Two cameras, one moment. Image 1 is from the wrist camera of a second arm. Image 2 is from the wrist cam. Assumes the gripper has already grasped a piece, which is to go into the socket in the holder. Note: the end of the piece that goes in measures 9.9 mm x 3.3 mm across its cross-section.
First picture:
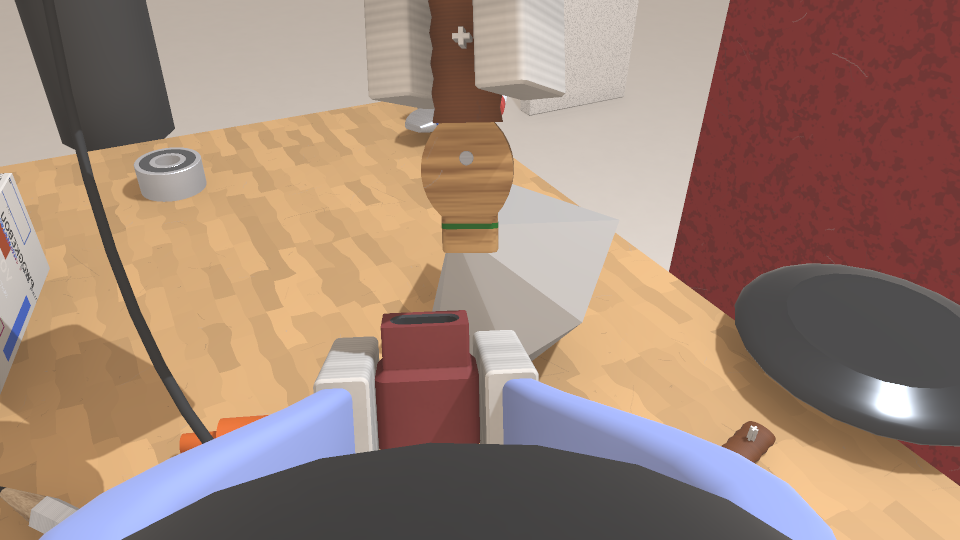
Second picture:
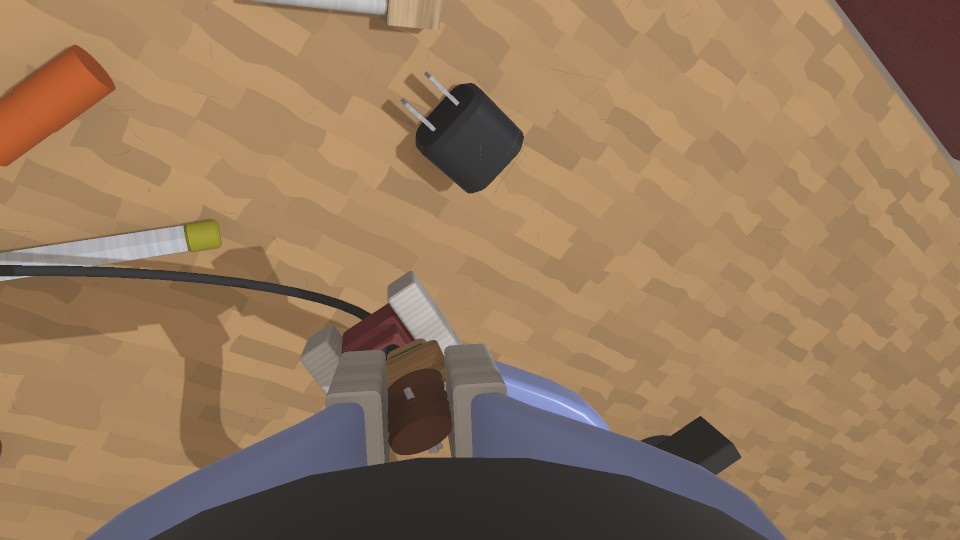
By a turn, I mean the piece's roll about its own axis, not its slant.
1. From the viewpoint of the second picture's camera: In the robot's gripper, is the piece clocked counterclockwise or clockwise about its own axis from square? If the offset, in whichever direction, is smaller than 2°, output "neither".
counterclockwise
